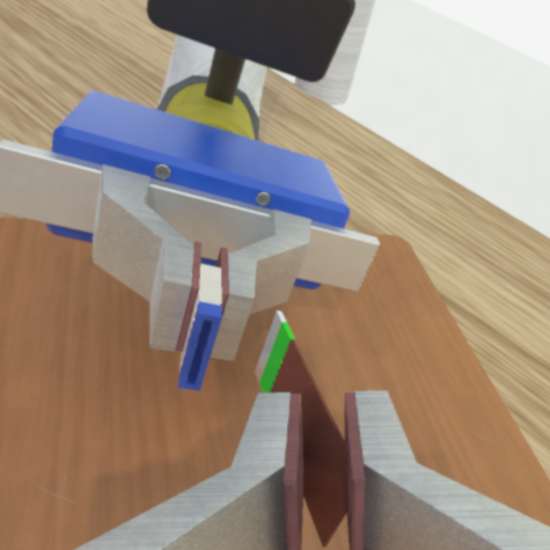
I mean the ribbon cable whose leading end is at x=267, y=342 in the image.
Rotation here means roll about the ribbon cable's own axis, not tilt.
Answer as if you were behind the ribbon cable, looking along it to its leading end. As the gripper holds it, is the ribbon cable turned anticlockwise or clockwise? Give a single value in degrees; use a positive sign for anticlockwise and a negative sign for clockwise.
-22
